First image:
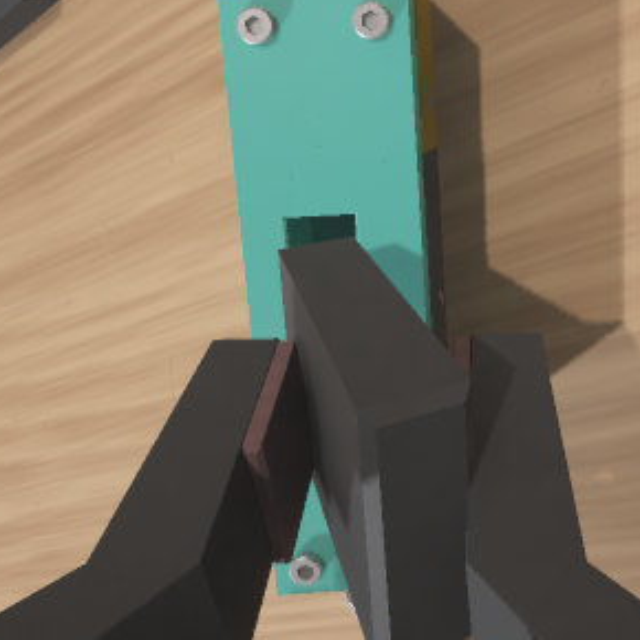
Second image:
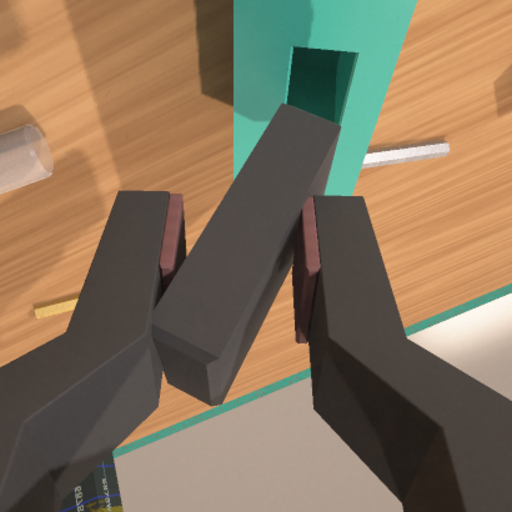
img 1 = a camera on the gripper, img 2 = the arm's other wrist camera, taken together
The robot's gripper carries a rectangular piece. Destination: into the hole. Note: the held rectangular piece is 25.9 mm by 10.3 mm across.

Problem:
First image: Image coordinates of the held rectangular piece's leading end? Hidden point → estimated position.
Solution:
(321, 327)
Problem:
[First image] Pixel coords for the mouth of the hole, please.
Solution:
(326, 296)
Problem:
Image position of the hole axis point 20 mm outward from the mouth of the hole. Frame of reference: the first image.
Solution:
(304, 360)
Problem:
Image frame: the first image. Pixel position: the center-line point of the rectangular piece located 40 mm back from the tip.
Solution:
(417, 515)
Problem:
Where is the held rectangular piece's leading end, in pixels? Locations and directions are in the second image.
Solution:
(305, 156)
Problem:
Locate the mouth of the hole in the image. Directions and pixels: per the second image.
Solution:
(315, 100)
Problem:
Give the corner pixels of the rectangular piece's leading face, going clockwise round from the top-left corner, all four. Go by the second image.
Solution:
(291, 105), (336, 123), (317, 198), (280, 182)
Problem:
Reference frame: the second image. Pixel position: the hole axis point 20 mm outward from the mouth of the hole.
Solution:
(310, 192)
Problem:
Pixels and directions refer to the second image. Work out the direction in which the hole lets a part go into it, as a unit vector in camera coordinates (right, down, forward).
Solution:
[0.09, -0.85, 0.52]
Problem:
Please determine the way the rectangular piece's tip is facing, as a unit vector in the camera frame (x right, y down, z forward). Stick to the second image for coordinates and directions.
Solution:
[0.44, -0.75, 0.49]
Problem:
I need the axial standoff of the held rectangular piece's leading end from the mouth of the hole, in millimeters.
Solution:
12 mm
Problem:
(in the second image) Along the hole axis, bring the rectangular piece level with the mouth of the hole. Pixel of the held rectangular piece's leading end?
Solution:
(308, 102)
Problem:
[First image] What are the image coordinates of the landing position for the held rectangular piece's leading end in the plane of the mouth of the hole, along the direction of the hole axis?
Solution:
(333, 291)
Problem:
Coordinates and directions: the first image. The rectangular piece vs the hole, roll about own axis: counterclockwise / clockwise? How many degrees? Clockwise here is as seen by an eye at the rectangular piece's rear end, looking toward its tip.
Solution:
0°
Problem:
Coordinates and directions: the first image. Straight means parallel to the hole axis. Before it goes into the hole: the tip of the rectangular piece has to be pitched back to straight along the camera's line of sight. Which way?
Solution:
Toward the lens
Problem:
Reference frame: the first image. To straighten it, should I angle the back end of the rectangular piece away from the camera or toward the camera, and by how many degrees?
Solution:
Away from the camera, 7 degrees
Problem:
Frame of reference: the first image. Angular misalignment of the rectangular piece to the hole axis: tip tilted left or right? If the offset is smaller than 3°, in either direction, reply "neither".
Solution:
Left
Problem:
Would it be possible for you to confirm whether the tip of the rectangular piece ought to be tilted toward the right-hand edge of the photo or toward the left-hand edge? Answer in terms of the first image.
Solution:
It ought to be tilted toward the right-hand edge.
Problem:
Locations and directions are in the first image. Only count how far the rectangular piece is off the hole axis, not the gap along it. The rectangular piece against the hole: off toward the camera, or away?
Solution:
toward the camera
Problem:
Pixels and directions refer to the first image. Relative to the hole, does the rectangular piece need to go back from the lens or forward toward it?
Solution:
Back from the lens, 1 mm.
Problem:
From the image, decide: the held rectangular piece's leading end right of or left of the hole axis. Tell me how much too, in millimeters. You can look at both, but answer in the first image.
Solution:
Right, 1 mm
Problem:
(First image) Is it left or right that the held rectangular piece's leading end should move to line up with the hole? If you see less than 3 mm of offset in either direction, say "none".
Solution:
none
